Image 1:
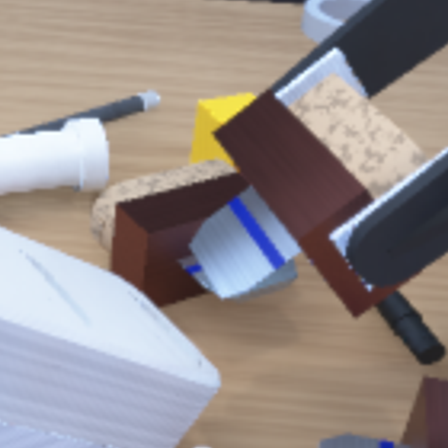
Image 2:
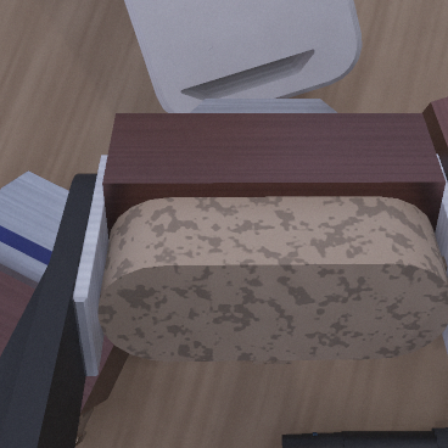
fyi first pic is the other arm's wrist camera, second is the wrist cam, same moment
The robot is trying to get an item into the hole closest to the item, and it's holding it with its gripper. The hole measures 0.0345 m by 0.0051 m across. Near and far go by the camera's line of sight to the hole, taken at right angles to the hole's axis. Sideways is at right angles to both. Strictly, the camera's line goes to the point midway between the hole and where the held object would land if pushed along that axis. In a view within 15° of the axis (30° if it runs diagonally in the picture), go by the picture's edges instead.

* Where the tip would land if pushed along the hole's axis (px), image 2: [250, 78]
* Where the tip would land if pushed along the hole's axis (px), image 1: [168, 329]
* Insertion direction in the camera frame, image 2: [-0.16, -0.30, 0.94]
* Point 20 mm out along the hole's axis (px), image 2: [264, 107]
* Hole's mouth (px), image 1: [168, 329]
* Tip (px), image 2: [262, 104]

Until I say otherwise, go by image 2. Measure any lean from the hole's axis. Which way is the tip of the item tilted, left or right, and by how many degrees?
Right, 13 degrees

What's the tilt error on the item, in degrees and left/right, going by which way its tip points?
13° right
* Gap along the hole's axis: 18 mm
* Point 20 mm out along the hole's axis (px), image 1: [212, 268]

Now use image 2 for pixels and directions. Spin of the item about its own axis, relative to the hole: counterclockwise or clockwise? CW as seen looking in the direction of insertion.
Clockwise

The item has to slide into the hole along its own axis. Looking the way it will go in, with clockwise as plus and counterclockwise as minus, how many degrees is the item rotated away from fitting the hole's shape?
+15°
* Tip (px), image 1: [207, 274]
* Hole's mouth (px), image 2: [250, 78]

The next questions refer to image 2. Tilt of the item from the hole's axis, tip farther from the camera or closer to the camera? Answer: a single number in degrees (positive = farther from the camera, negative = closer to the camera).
-12

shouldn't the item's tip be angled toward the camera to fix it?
no

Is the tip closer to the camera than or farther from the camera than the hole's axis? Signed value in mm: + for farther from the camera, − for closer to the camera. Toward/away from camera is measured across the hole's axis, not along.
0
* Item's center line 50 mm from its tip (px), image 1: [368, 154]
